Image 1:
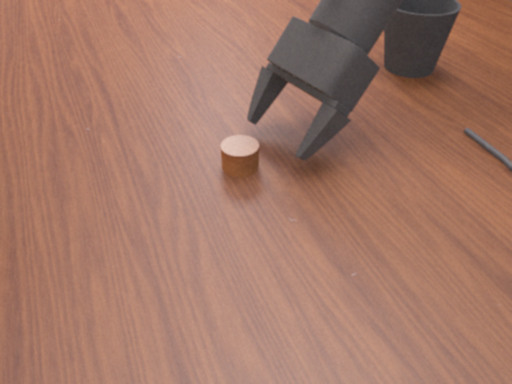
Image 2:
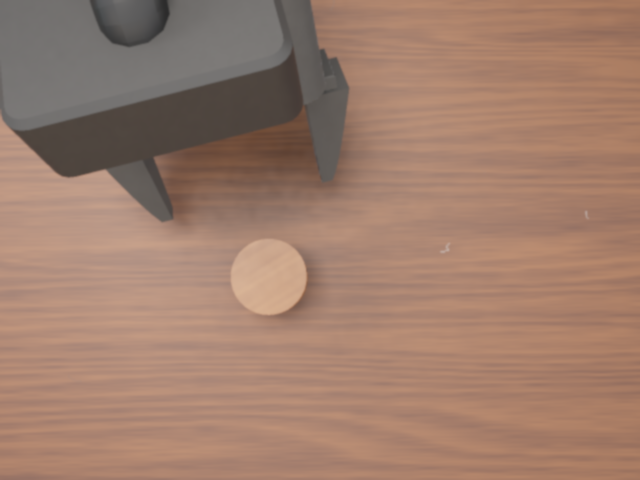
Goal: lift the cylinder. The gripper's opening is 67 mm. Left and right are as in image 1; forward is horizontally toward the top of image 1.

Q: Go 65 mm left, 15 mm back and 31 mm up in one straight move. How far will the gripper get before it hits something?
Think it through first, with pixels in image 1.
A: Path of the gripper's tip: (274, 139) to (196, 117)
Height above the table: 13 mm to 44 mm
Nothing is in the way.
Answer: All the way
